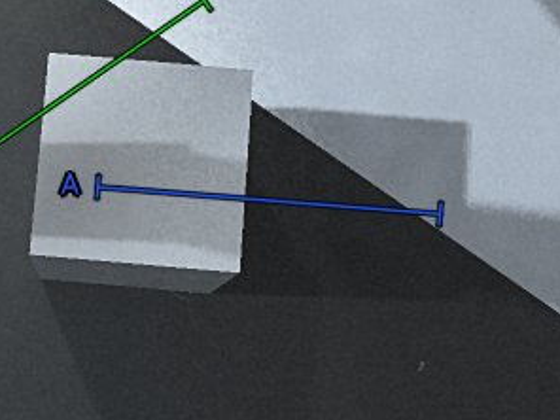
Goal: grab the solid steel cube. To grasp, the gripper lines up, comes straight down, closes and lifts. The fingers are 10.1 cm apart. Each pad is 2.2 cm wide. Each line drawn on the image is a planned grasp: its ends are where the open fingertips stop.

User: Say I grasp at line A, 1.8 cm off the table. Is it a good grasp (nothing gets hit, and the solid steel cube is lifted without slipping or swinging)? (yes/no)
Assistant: no
